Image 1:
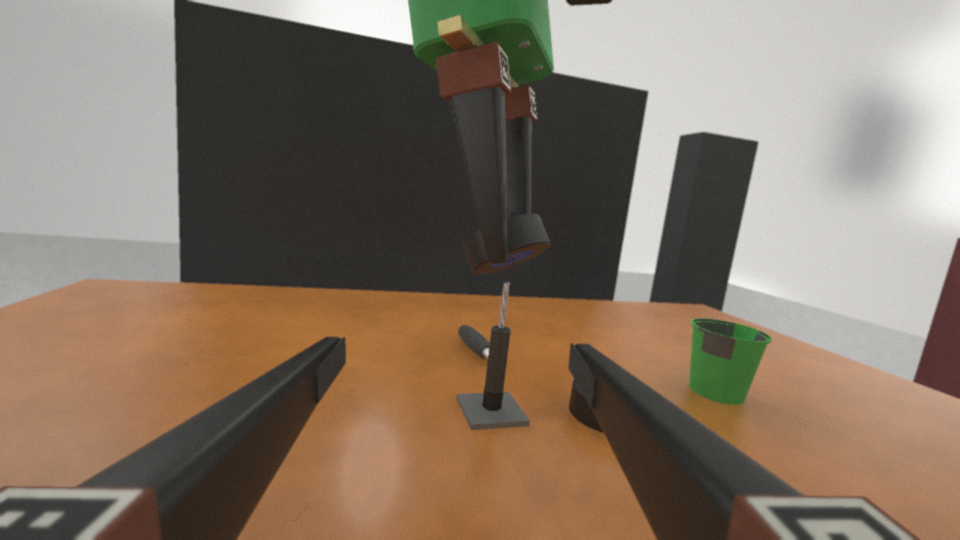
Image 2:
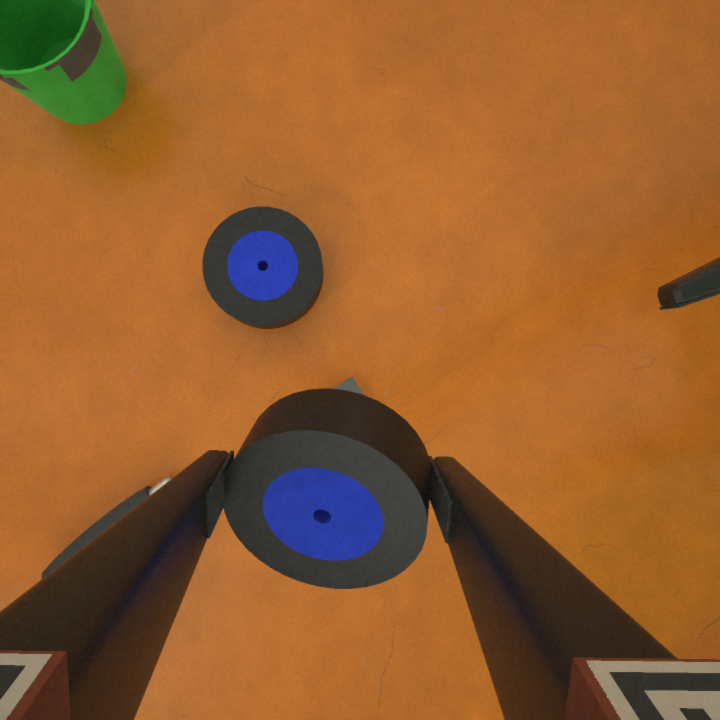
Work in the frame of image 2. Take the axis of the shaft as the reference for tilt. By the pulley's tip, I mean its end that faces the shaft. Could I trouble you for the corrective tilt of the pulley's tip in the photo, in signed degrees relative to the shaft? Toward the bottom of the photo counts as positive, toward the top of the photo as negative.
+30°
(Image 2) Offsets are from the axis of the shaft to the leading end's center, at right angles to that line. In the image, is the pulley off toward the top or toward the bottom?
Top
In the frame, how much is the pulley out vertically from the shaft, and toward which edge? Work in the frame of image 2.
1.1 mm, toward the top edge
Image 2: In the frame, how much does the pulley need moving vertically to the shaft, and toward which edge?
1.1 mm, toward the bottom edge
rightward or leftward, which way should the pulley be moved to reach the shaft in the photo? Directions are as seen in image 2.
rightward
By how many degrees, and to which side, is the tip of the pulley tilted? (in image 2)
12° to the right
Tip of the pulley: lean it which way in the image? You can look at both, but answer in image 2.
Left
